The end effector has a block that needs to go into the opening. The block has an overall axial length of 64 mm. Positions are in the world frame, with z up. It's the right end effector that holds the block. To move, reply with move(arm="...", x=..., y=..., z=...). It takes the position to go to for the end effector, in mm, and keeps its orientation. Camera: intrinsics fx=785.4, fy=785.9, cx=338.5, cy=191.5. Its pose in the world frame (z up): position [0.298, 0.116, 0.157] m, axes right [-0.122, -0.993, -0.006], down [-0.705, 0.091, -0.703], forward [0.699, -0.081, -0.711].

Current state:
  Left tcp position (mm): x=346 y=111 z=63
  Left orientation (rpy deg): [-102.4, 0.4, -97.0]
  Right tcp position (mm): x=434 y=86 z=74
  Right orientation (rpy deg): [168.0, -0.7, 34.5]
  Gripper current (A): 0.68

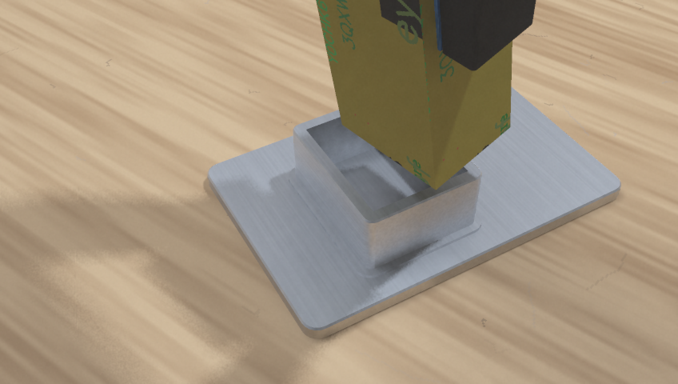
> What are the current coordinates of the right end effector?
x=434 y=86 z=74

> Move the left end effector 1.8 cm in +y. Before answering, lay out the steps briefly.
Now at x=346 y=111 z=63
Move by x=0 y=18 z=0
x: 346 + 0 = 346
y: 111 + 18 = 129
z: 63 + 0 = 63
Final answer: move(arm="left", x=346, y=129, z=63)

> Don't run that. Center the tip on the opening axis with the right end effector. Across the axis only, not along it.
move(arm="right", x=441, y=94, z=74)
